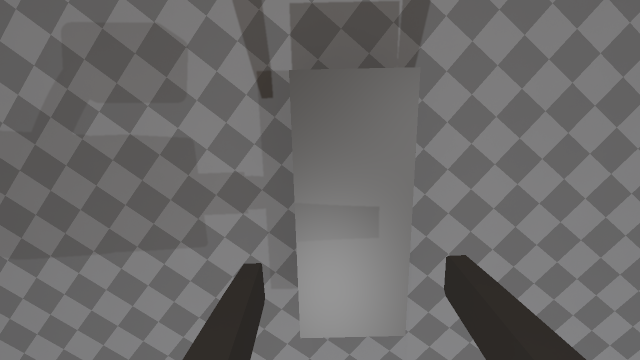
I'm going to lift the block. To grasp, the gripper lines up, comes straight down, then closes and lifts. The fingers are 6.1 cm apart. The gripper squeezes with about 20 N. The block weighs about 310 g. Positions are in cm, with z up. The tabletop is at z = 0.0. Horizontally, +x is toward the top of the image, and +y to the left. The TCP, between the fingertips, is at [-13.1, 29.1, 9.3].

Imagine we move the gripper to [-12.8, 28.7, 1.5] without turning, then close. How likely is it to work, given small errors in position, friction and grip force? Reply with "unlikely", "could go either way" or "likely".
likely

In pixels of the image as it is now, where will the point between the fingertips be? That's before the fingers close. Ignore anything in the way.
[345, 197]

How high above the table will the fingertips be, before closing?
1.5 cm

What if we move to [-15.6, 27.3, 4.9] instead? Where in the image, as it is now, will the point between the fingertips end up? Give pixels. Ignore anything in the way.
[378, 273]

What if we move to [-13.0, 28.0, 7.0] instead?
[375, 243]
